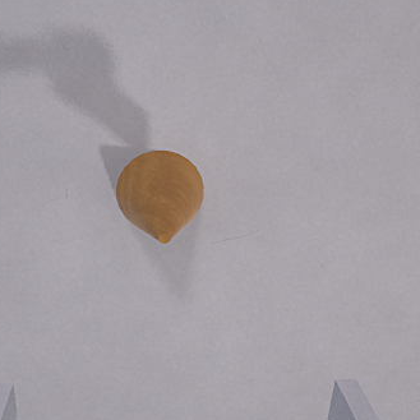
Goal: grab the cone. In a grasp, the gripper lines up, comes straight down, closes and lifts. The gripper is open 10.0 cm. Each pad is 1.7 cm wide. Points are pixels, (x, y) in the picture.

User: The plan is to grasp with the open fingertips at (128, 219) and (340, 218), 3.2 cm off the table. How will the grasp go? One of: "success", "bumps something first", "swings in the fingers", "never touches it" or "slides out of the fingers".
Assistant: success
